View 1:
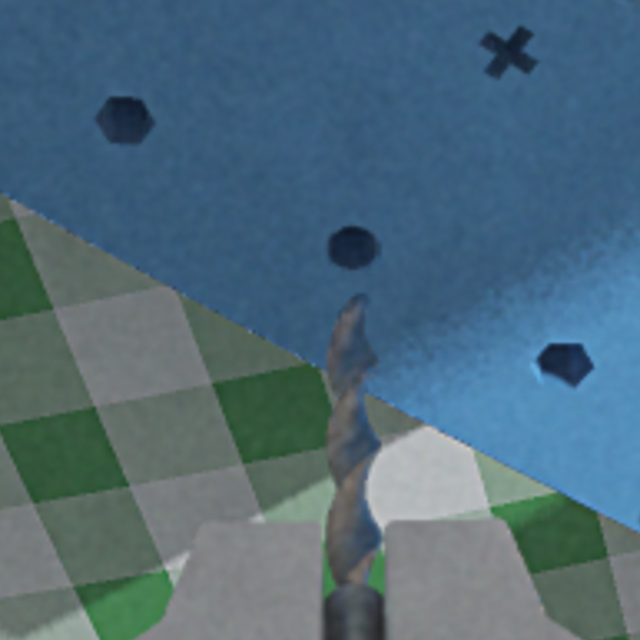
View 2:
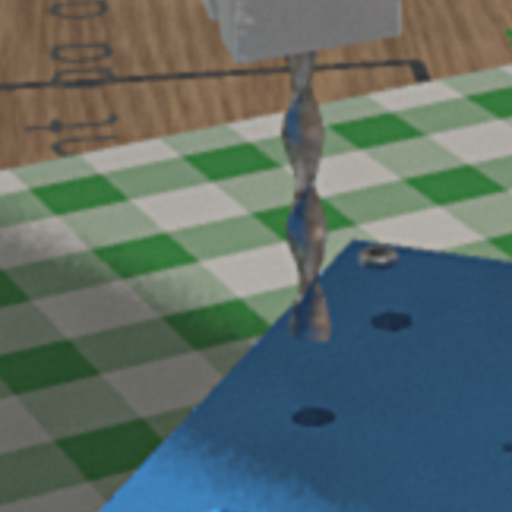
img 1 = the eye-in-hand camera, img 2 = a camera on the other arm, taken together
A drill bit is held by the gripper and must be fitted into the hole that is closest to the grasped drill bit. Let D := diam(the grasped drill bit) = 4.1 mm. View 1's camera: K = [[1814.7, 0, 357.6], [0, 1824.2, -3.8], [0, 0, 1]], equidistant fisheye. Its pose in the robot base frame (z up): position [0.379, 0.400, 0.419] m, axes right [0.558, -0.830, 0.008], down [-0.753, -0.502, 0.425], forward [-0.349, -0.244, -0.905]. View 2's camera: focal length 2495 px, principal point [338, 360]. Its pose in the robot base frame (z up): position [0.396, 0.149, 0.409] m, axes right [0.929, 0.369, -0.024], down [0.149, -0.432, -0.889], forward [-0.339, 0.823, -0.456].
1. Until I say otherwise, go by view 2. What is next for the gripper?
It's lined up and straight, so guide it straight in.

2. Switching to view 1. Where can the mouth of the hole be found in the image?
[352, 250]

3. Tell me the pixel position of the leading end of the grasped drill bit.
[352, 310]

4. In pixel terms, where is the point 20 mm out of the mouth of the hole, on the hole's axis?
[354, 394]

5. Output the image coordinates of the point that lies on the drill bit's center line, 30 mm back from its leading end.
[354, 564]

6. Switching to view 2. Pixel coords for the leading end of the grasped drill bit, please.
[310, 336]

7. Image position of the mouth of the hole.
[313, 415]

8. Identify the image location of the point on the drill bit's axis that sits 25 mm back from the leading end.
[301, 101]

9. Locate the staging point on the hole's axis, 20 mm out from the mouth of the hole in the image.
[307, 234]

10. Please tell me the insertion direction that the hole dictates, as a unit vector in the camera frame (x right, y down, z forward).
[0.02, 0.89, 0.46]

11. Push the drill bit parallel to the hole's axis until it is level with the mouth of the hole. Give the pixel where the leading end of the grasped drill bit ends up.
[312, 415]

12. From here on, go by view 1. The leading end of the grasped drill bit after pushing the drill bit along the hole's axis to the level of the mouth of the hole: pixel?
[352, 250]
